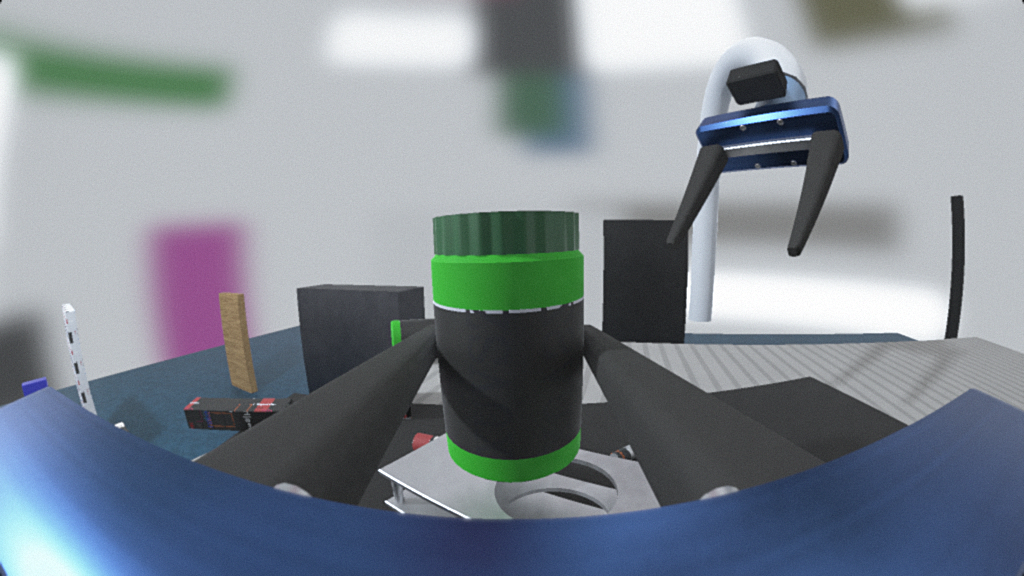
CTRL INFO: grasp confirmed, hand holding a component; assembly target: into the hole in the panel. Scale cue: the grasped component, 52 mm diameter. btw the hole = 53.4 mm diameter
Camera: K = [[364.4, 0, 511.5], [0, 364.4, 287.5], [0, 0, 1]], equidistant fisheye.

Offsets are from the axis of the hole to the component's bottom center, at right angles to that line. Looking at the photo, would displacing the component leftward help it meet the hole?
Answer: No

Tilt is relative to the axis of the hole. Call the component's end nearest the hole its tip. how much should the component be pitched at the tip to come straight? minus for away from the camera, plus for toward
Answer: +2°

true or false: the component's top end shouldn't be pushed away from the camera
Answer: false

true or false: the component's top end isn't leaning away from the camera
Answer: true

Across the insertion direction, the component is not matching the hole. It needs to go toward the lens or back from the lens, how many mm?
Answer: Back from the lens, 3 mm.

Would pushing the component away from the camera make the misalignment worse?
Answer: No

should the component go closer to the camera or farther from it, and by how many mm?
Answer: farther from the camera, 3 mm
